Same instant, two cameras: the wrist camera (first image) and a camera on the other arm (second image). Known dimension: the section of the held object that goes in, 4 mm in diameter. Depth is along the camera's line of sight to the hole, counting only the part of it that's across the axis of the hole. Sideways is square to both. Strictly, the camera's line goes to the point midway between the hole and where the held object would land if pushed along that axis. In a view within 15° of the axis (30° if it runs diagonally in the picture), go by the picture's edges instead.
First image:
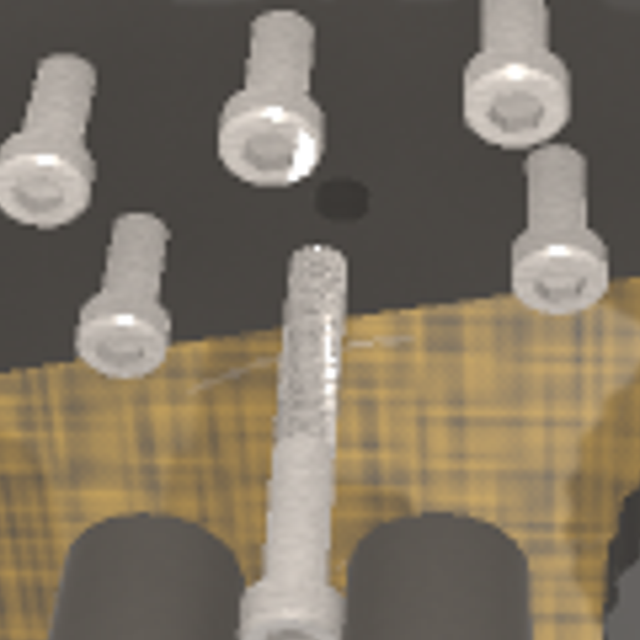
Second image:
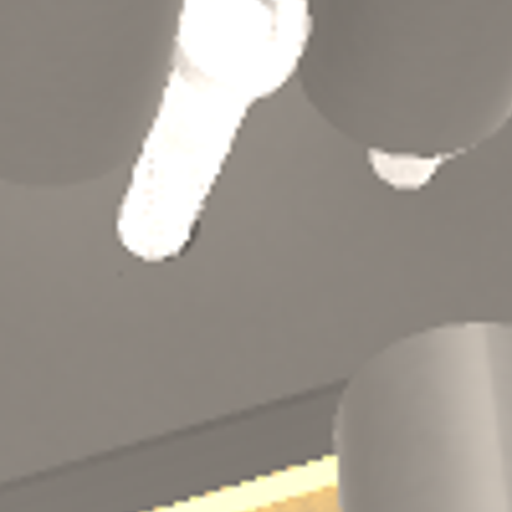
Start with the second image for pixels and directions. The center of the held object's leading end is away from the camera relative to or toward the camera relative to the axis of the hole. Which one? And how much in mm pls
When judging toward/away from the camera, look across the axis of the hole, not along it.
toward, 2.1 mm

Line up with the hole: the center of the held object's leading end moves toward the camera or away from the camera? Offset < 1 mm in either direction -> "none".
away

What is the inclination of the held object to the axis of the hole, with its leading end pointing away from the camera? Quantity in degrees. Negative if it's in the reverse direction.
0.0

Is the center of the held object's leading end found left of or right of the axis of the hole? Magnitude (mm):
left, 0.5 mm
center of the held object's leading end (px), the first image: x=318, y=264
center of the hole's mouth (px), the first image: x=342, y=200
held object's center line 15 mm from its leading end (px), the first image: x=305, y=433
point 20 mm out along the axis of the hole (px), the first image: x=326, y=421
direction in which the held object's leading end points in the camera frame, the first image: [0.00, -0.83, 0.56]
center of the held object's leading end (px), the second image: x=152, y=226
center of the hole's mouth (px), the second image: x=164, y=222
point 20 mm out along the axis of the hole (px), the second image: x=217, y=100
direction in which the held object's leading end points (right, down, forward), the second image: [-0.12, 0.22, 0.97]
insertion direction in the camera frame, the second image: [-0.12, 0.22, 0.97]
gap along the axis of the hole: 4.7 mm
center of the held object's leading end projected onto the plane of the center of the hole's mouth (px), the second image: x=142, y=250
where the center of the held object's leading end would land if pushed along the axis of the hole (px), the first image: x=322, y=216
